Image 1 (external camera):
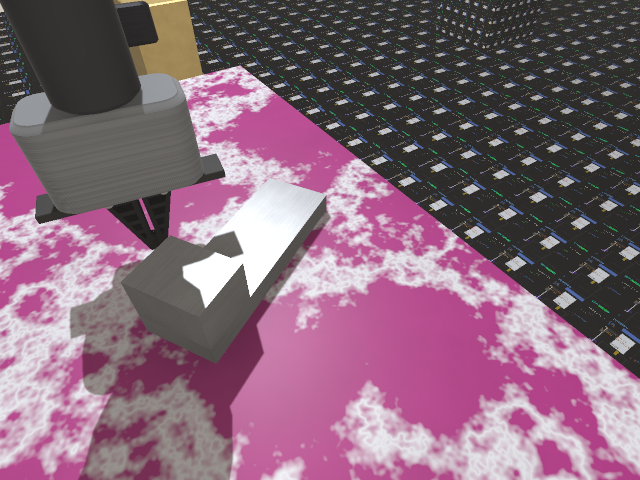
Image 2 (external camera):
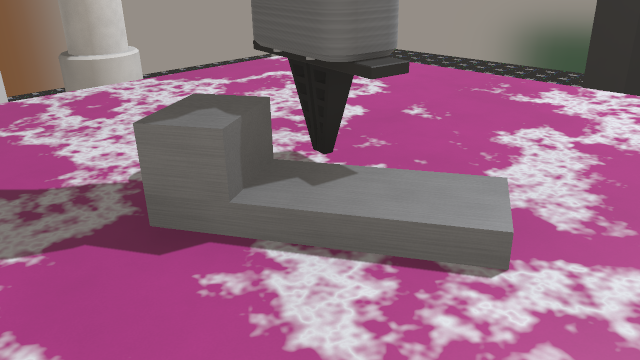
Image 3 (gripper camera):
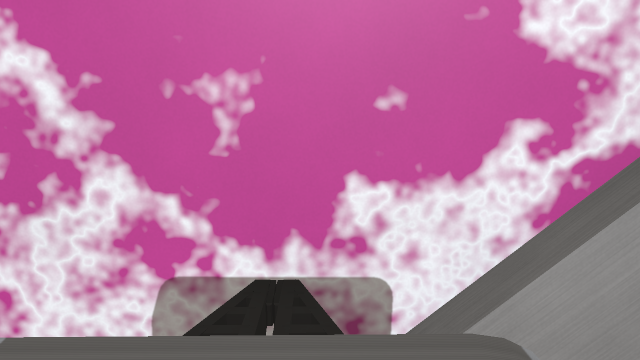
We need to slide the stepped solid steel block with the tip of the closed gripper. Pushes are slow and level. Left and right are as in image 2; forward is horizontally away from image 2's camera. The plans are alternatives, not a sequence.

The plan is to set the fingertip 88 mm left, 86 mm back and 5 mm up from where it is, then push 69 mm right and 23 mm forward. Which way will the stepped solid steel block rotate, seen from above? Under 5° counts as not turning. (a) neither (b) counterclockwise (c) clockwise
c

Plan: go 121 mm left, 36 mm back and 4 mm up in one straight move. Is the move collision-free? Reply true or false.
false

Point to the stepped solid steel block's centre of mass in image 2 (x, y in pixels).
(287, 181)

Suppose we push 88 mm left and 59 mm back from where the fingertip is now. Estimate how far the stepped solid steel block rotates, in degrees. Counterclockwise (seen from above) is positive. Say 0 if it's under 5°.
49

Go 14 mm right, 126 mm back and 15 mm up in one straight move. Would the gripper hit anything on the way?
Yes.

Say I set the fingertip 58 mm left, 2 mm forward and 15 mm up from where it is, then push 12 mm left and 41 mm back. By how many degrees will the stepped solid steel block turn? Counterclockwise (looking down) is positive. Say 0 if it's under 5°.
17

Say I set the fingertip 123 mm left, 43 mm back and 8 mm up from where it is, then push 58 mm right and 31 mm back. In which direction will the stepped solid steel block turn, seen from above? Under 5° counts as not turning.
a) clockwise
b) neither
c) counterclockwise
c

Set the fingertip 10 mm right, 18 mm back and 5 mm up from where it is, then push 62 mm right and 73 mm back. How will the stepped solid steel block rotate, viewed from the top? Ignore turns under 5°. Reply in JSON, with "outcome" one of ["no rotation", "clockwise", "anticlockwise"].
{"outcome": "clockwise"}

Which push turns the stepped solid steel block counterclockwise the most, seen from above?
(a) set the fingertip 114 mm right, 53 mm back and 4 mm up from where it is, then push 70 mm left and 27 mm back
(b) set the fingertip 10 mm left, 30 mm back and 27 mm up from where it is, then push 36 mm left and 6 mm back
(b)

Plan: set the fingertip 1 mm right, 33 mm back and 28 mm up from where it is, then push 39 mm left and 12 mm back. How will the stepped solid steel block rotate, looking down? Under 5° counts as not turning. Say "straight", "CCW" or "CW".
CCW

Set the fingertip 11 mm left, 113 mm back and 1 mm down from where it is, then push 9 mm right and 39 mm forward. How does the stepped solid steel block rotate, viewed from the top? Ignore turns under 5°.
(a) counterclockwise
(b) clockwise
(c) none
a

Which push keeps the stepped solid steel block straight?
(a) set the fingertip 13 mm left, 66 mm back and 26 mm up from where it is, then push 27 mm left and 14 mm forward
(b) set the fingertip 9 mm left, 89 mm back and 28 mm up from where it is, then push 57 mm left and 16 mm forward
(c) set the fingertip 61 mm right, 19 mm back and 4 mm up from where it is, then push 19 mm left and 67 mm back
(a)
